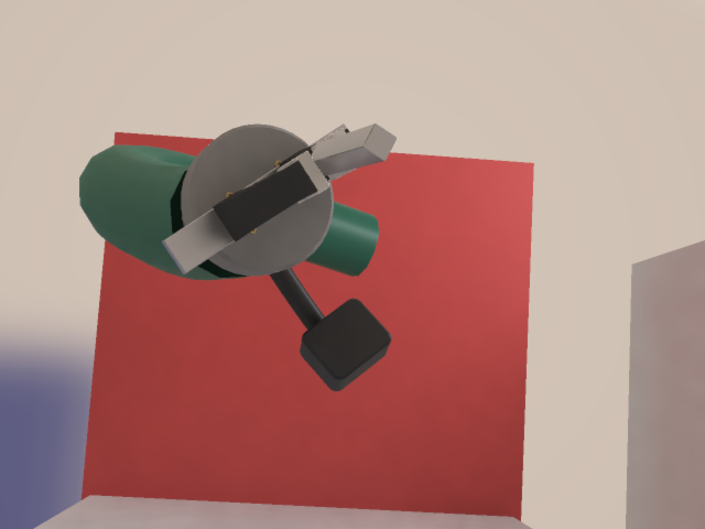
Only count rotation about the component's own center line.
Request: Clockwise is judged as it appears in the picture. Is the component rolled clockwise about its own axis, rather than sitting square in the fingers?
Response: No

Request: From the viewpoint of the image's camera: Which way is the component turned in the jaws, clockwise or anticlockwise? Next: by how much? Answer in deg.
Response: Anticlockwise, 28°

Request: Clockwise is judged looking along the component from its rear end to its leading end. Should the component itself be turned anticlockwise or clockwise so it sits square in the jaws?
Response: Anticlockwise

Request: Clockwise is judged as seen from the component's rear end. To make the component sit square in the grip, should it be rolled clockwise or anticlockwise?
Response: Anticlockwise
